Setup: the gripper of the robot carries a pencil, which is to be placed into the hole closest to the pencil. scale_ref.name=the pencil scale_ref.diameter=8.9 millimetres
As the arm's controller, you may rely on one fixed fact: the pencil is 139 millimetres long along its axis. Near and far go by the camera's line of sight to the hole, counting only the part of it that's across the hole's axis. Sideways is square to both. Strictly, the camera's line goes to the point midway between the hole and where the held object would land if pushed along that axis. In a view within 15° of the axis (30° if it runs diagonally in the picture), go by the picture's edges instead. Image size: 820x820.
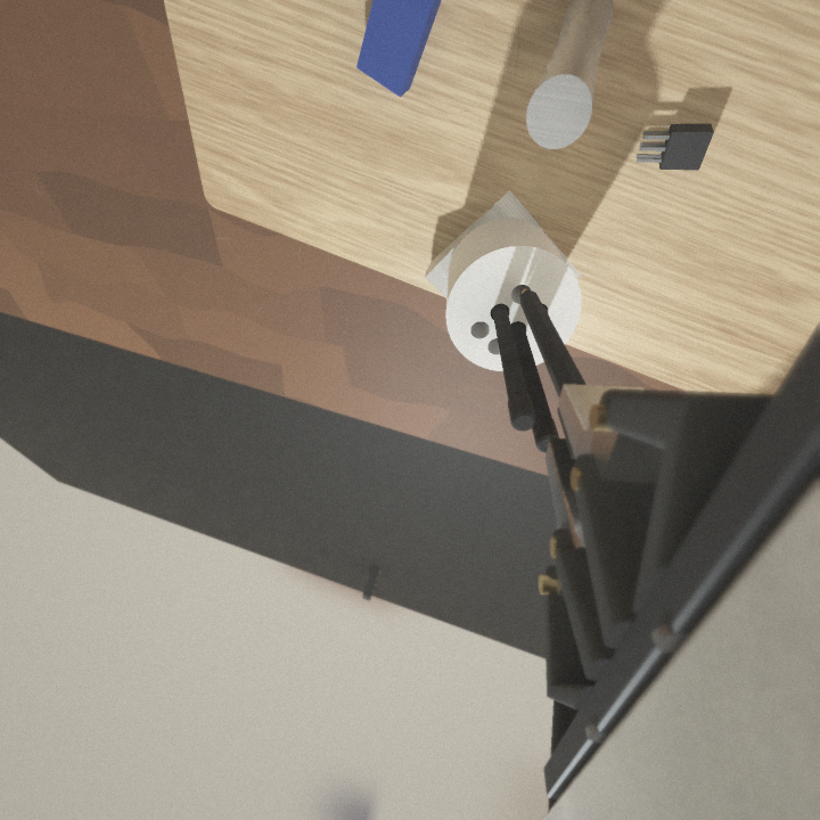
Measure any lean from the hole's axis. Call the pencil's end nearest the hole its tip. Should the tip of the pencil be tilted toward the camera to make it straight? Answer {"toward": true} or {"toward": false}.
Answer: {"toward": true}

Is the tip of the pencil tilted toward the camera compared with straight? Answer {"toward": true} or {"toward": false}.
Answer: {"toward": false}

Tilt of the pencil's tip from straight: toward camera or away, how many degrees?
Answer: Away, 3°

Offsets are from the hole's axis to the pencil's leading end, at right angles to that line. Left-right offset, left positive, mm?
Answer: -2.0 mm

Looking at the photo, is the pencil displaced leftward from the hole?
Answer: No

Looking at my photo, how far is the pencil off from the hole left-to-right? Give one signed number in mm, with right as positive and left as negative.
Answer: +2.0 mm

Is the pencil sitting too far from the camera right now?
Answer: No

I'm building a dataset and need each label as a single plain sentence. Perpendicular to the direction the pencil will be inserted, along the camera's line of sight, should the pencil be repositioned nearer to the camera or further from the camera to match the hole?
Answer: It should be repositioned further from the camera.
